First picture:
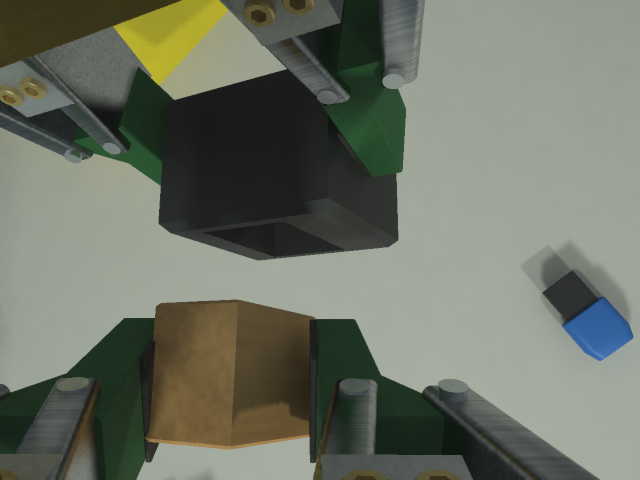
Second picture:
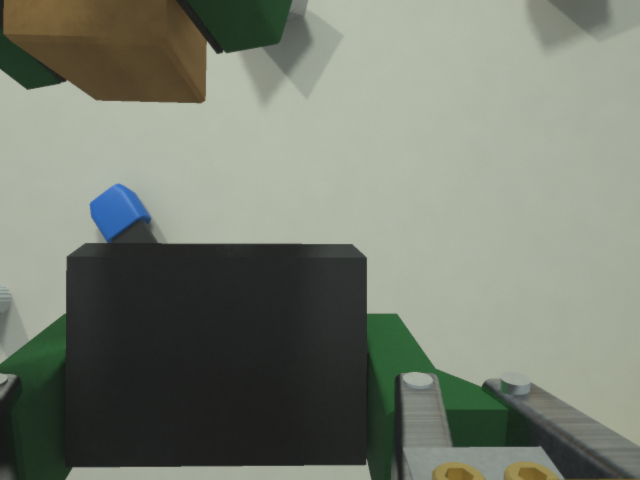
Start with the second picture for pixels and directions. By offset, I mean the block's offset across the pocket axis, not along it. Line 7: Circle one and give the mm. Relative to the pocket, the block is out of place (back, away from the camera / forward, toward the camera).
Forward, toward the camera, 36 mm
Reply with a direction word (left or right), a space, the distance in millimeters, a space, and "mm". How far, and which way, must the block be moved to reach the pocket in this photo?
right 21 mm
